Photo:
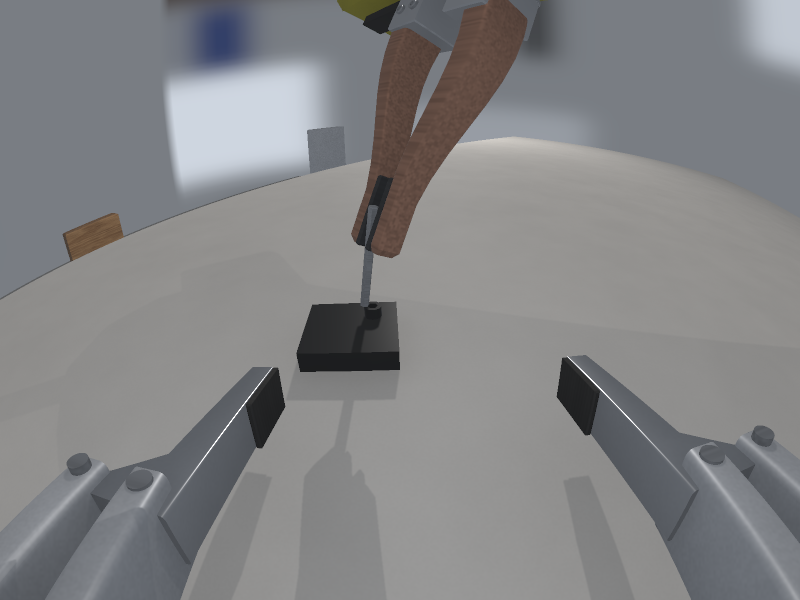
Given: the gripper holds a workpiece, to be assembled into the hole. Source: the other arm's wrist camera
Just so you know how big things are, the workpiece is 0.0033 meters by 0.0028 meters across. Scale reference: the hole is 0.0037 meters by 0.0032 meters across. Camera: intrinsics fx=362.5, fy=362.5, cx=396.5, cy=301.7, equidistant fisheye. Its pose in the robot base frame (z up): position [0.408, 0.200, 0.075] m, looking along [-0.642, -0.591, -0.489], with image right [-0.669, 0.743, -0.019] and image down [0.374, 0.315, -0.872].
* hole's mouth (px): (372, 305)
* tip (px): (364, 305)
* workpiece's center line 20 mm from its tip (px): (368, 254)
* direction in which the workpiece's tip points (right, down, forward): [-0.12, 0.83, 0.55]
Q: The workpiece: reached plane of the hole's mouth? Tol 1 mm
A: yes
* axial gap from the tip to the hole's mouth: 0.4 mm
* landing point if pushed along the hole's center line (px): (364, 306)
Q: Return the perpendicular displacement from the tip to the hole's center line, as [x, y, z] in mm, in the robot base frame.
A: [-2.0, 2.0, 0.0]
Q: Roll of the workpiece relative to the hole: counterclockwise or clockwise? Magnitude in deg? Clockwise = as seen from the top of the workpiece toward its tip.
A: Can't tell exactly from this view: somewhere between 13 deg clockwise and 38 deg counterclockwise. I'd look again from closer, or from another side.
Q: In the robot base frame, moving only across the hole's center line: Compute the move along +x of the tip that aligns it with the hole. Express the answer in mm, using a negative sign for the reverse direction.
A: -2.0
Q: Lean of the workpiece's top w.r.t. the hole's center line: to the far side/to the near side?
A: near side
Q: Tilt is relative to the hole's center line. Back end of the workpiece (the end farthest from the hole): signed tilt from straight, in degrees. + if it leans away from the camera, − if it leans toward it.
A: -5°
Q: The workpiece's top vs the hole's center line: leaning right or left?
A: right
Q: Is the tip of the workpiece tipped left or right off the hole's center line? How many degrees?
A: 7 deg left
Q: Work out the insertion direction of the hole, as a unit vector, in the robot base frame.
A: [0.00, 0.00, -1.00]
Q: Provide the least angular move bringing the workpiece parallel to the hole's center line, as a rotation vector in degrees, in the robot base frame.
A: [9, 2, 0]
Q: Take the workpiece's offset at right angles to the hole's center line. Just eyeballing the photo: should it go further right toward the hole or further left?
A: It should go further right.
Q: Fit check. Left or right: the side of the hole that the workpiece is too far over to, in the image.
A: Left
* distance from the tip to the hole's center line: 2.8 mm
